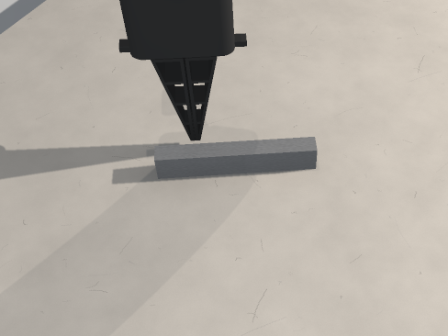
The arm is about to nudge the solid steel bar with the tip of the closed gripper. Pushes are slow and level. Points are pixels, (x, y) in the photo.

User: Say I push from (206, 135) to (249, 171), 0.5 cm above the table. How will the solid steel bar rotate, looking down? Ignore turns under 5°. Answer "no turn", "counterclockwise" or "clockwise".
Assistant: no turn
